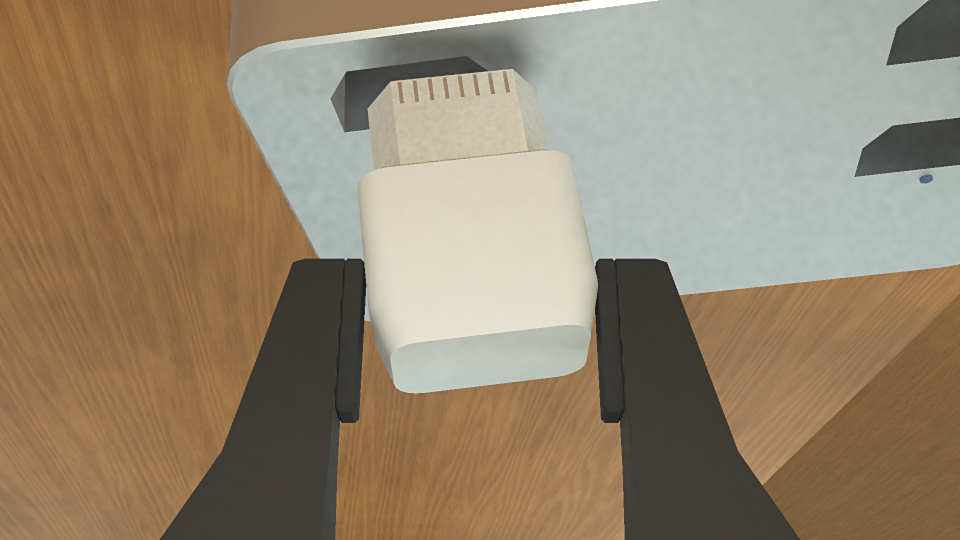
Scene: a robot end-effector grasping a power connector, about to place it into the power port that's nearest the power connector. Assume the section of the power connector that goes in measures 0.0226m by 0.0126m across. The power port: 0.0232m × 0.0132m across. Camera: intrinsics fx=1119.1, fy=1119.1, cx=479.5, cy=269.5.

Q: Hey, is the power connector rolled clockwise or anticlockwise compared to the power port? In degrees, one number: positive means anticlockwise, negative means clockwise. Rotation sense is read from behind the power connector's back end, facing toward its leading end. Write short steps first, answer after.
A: Across its leading end, its midline runs from (368, 113) to (536, 95)
Matched to the power port, that would run from (370, 120) to (536, 88)
So it's rolled about 8° clockwise
So: -8
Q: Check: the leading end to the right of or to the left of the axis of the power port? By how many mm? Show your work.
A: Leading end at (452, 104), power port at (415, 94)
Gap along the axis ≈ 4.0 mm
Pushed straight in, it lands at (451, 80)
Its miss has a component of 36.7 px to the right
Scale that way ≈ 7.35 px/mm
Offset = 36.7 / 7.35 = 5.0 mm
So: 5.0 mm right
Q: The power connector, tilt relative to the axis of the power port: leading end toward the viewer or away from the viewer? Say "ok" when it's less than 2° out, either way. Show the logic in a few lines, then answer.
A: Leading end at (452, 104)
30 mm back along its center line: (482, 300)
If it were straight, that would be at (462, 304)
The difference has a component of 2.4 px toward the viewer
At about 3.82 px/mm, that's 2.4 / 3.82 = 0.6 mm
Its back end leans asin(0.6 / 30) = 1° that way, so its leading end points away from the viewer
So: ok
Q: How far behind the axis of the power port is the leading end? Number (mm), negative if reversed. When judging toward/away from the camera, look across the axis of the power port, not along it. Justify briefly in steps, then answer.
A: Leading end at (452, 104), power port at (415, 94)
Gap along the axis ≈ 4.0 mm
Pushed straight in, it lands at (451, 80)
Its miss has a component of 12.6 px toward the viewer
Scale that way ≈ 4.61 px/mm
Offset = 12.6 / 4.61 = 2.7 mm
So: -2.7
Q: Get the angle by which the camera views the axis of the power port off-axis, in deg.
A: 52
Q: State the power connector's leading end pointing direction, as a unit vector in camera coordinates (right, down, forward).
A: [-0.13, -0.86, 0.50]
